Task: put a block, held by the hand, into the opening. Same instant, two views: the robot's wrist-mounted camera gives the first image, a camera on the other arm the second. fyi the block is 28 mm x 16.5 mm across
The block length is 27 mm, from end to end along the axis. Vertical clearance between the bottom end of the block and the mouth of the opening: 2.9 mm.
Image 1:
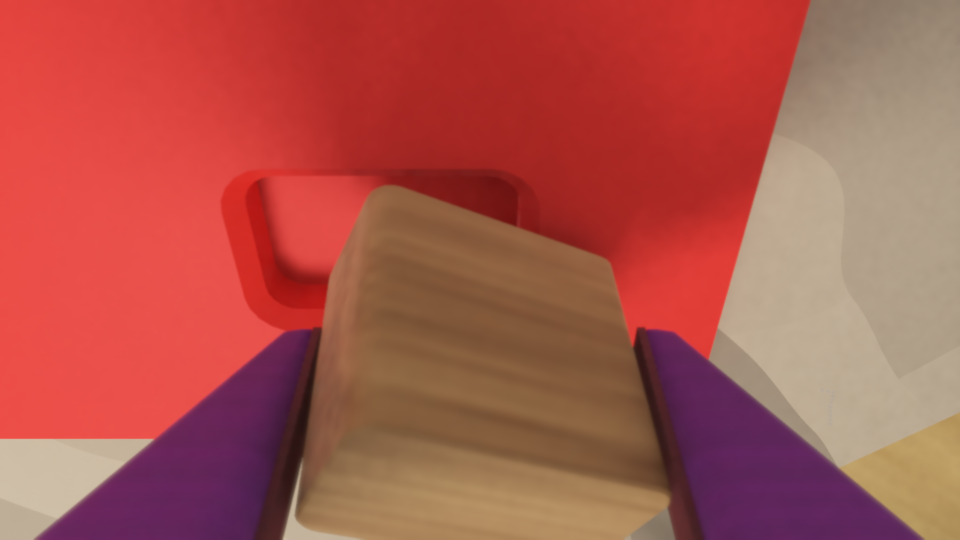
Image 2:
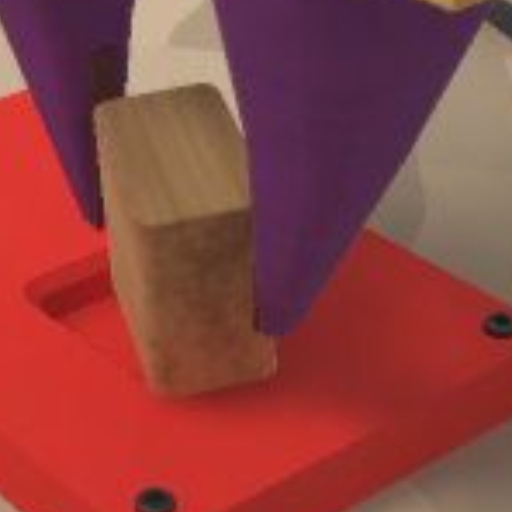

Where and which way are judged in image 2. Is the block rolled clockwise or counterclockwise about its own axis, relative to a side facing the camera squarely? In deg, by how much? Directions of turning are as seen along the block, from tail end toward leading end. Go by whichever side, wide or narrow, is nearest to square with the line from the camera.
11° counterclockwise
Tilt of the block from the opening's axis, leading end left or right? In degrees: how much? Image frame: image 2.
3° right
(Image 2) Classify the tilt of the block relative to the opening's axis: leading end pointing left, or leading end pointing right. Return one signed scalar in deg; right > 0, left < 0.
3
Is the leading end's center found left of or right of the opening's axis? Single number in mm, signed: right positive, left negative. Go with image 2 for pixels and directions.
6
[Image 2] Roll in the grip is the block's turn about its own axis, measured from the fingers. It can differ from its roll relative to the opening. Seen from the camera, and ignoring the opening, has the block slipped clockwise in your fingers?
Yes
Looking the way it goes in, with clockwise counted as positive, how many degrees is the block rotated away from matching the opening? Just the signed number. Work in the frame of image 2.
+26
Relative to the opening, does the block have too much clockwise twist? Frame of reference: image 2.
Yes.
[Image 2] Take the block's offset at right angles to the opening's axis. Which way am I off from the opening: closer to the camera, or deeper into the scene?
Closer to the camera.
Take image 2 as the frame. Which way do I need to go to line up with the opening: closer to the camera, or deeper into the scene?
Deeper into the scene.
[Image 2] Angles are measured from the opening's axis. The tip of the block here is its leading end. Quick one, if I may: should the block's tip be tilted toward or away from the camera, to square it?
Toward
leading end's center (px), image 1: [471, 274]
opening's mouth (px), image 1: [385, 257]
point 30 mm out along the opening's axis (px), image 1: [344, 486]
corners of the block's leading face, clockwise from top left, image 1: [376, 176], [620, 261], [544, 350], [323, 288]
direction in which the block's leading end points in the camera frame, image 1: [-0.05, -0.70, 0.71]
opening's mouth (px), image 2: [146, 311]
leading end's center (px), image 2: [191, 322]
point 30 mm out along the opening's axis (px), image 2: [144, 110]
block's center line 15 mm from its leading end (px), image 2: [184, 231]
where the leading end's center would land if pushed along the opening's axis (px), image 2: [191, 341]
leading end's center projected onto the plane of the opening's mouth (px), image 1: [471, 258]
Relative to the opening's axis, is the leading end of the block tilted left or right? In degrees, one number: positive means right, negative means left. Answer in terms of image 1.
-4
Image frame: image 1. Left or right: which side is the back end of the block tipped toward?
Right
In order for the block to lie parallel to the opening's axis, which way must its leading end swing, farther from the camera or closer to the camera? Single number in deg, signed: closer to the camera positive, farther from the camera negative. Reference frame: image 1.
-6
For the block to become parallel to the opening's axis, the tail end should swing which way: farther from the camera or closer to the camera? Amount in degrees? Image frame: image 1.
6° closer
